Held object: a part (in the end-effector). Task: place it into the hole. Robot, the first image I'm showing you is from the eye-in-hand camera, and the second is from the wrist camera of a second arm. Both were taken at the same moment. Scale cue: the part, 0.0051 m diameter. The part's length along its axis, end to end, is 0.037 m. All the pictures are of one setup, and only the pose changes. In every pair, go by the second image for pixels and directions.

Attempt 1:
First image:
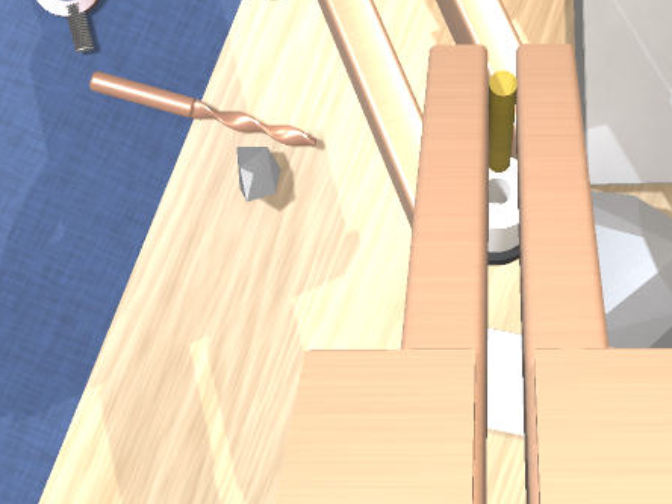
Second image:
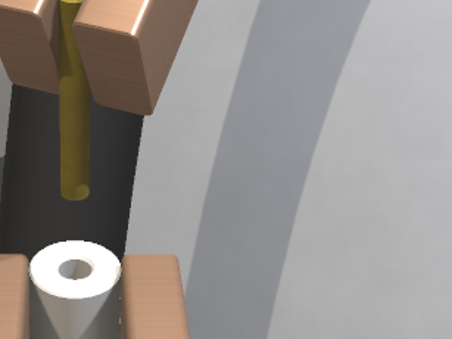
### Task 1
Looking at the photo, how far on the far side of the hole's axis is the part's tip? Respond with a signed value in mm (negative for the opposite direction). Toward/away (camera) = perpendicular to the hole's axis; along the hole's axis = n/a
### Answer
-0.1
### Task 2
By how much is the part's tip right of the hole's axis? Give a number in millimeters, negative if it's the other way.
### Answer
0.0
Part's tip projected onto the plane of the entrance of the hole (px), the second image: (74, 267)

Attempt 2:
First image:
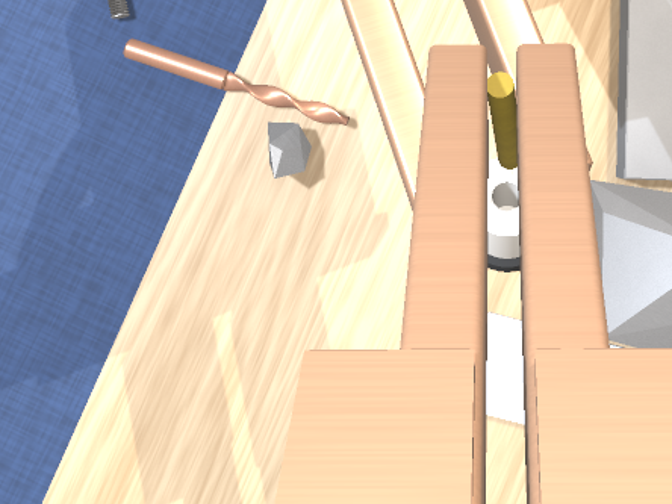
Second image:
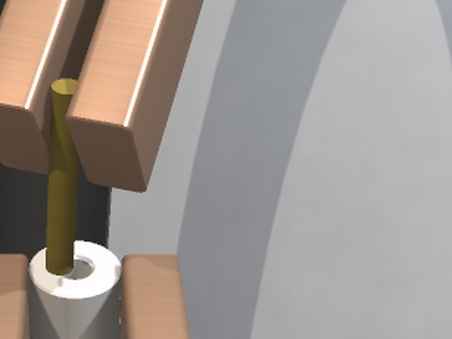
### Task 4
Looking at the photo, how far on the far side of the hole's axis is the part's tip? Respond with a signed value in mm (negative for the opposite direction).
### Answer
-5.9
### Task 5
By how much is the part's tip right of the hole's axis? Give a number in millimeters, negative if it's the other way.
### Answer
-2.9
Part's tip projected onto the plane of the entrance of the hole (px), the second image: (59, 287)

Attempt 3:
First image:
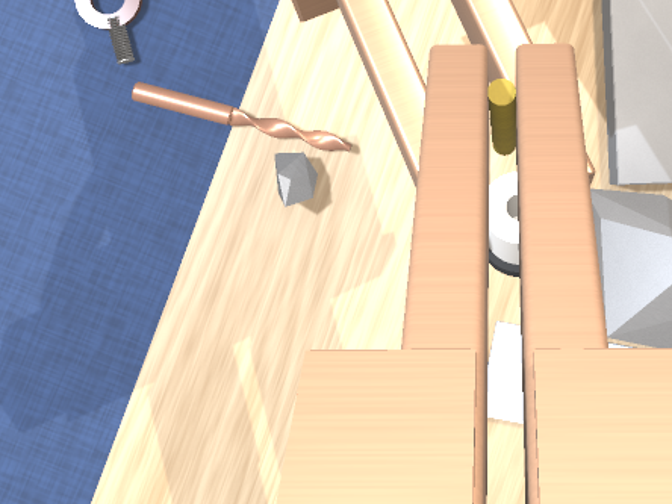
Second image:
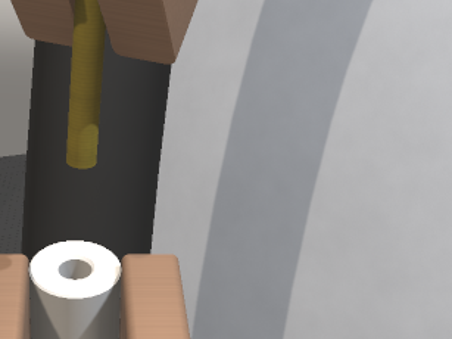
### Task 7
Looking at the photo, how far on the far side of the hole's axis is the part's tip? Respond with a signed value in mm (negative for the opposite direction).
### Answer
-5.6
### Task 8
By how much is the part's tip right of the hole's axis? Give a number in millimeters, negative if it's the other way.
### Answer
1.1
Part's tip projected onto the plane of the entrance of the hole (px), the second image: (80, 285)
